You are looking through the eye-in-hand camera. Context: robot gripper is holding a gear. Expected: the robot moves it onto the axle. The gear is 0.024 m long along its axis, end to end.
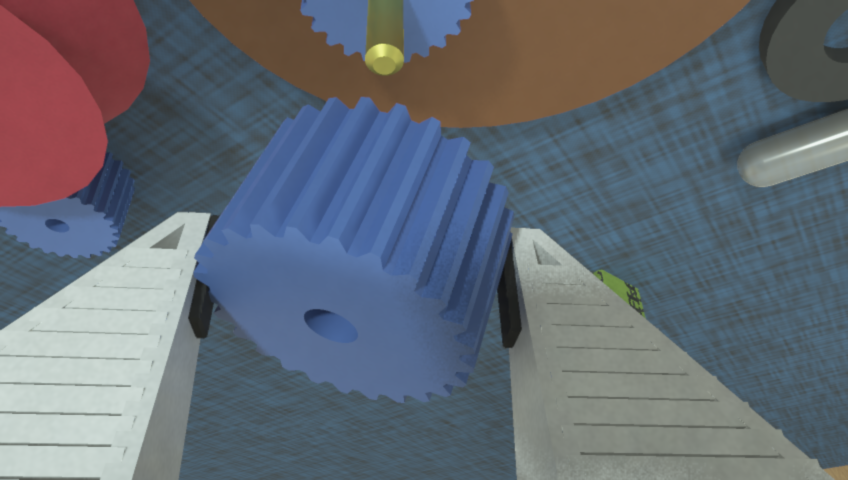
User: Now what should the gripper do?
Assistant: Tilt the gear's back end 18 degrees right and 2 degrees away from the camera, pivoting on its leading end. Move the gear 1 mm left and 4 mm away from the camera. Then slide it straight on.
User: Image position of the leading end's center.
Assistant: (388, 201)
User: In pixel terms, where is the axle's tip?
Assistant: (384, 65)
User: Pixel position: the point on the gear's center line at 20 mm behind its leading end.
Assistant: (340, 304)
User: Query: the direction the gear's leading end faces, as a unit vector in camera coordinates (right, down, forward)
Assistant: [0.30, -0.74, 0.60]
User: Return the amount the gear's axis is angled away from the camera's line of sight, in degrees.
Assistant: 51 degrees
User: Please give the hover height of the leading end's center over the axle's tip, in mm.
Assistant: 37 mm
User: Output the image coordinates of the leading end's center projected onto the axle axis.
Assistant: (380, 216)
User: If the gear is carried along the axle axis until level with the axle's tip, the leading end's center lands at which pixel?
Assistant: (390, 50)
